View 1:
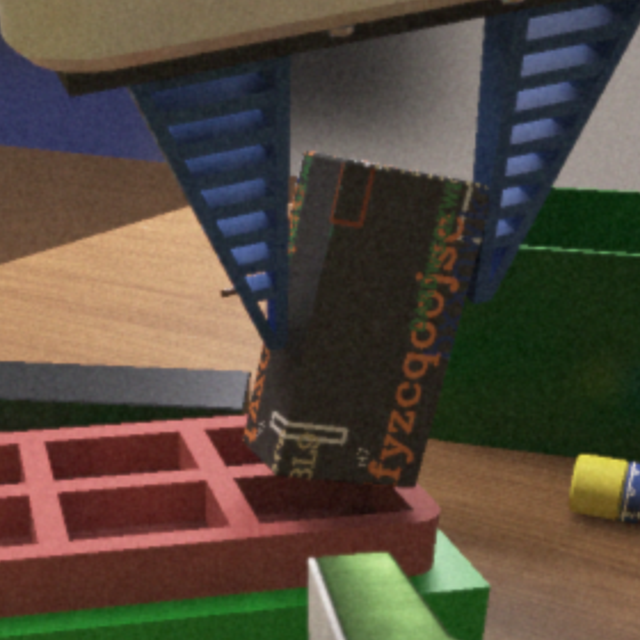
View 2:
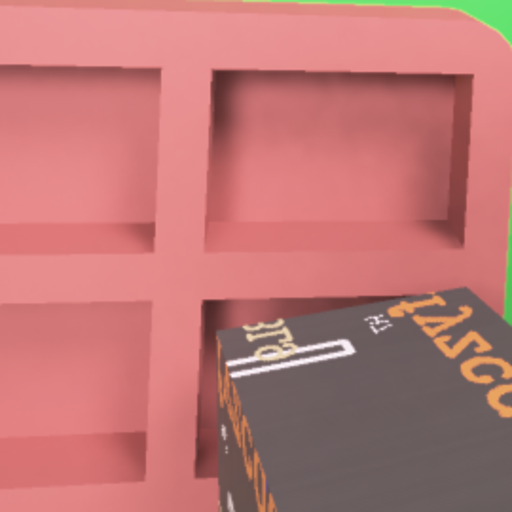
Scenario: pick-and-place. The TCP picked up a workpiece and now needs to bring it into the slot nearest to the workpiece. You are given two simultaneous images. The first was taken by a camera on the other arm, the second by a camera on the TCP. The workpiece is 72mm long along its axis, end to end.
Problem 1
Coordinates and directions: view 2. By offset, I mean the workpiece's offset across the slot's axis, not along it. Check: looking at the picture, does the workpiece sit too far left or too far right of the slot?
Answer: Too far right
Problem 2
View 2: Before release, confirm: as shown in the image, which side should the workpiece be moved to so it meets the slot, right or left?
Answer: Left
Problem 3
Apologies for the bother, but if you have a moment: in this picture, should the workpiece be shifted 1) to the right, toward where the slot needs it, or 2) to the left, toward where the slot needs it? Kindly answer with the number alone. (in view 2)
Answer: 2
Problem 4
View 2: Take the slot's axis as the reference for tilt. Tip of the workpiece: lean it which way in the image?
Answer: Right
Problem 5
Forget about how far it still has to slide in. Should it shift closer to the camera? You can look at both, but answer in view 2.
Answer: No
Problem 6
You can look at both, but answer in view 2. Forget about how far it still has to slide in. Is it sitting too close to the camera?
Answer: Yes
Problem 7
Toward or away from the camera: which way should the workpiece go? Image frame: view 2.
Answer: Away from the camera
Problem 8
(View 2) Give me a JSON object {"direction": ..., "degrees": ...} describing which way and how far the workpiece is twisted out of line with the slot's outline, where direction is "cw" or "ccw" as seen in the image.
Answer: {"direction": "ccw", "degrees": 3}
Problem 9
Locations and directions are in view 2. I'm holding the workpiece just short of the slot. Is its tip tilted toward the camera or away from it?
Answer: Away from the camera.
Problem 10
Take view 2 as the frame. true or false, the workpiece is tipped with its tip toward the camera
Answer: false
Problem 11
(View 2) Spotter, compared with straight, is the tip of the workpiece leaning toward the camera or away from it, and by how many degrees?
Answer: Away from the camera, 2°
